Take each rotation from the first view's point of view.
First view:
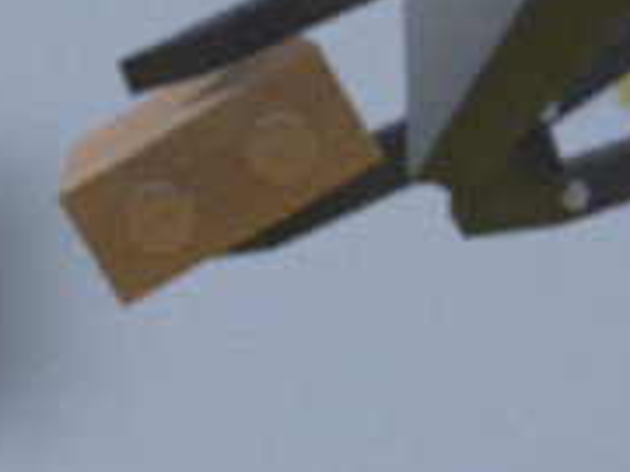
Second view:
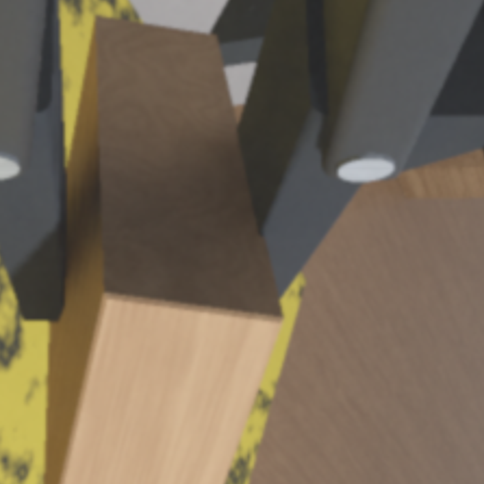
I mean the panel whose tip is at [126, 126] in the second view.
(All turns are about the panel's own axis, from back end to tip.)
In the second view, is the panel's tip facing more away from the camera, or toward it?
Away
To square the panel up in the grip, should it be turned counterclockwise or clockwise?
Clockwise
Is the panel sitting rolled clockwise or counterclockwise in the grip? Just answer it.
Counterclockwise
